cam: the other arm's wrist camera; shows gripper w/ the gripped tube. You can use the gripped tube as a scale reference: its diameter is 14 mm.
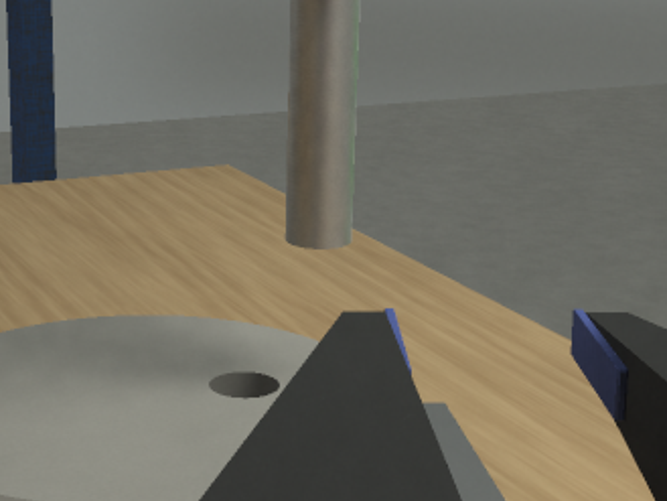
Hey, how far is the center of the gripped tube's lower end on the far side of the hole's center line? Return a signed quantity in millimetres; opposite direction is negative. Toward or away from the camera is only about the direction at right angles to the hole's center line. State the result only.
-0.4
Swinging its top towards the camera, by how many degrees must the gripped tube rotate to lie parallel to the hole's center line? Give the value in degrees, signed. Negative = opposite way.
0
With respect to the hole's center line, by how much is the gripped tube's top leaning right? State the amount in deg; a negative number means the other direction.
0
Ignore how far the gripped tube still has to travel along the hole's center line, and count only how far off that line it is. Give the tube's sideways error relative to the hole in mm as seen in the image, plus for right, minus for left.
+15.2 mm
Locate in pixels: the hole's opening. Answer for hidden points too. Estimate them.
(244, 384)
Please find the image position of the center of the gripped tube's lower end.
(318, 239)
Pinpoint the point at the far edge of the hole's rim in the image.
(245, 372)
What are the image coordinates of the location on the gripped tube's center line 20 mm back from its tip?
(321, 146)
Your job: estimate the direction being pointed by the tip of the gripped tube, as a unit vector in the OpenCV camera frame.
[-0.02, 0.96, 0.29]
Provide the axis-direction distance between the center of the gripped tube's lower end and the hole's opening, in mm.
33.2
